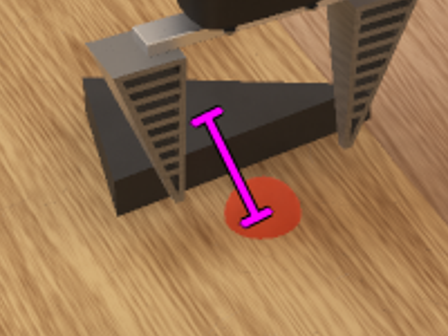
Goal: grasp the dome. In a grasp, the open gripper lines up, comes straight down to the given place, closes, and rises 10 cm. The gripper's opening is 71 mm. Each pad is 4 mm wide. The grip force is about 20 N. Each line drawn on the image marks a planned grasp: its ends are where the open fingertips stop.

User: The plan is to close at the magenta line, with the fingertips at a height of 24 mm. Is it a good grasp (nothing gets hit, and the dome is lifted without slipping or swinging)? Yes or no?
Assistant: No
